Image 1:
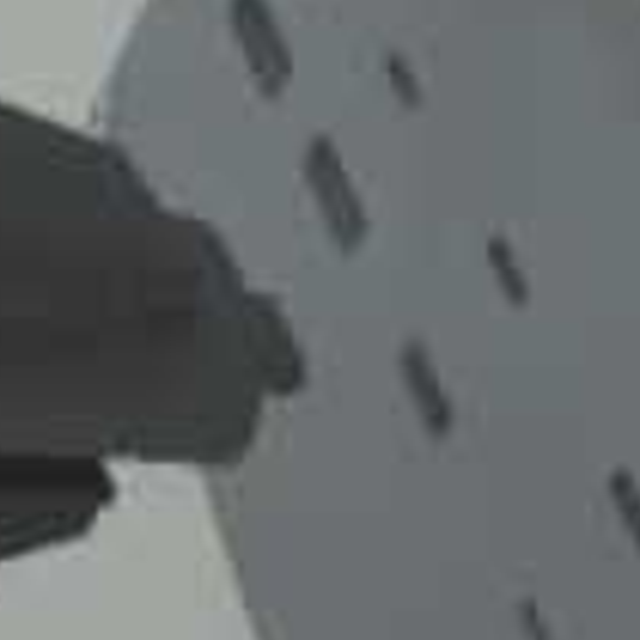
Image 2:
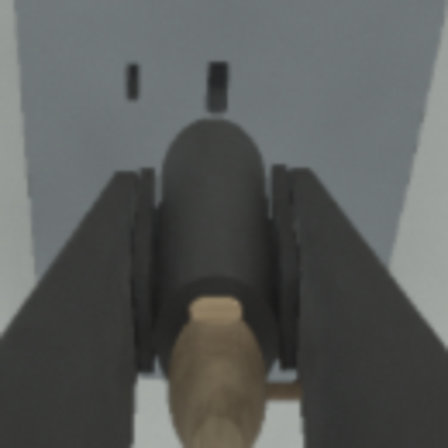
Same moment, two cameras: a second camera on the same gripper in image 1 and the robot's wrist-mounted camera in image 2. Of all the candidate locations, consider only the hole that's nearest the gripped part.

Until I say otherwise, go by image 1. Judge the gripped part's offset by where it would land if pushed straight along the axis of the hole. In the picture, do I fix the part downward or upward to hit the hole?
Fix it downward in the picture.
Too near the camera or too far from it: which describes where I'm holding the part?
Too far from it.
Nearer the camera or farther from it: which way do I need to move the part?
Nearer the camera.
